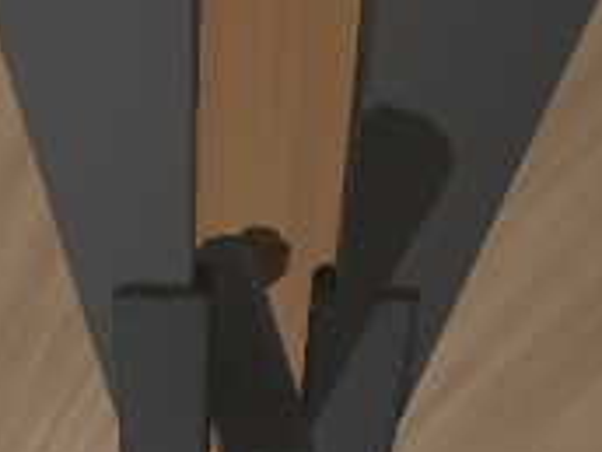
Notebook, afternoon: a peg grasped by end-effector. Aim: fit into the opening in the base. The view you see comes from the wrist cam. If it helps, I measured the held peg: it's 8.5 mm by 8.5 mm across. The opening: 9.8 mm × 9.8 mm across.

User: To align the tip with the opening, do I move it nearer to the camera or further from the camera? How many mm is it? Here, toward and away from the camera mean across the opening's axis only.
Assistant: 11.0 mm further
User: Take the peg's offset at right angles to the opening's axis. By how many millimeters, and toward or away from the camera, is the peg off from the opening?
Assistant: 11.0 mm toward the camera.
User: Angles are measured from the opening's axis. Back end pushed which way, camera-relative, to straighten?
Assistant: Away from the camera.
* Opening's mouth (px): (259, 257)
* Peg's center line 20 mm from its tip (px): (238, 338)
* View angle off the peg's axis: 22°
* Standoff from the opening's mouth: 34.1 mm
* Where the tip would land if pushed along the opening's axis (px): (264, 181)
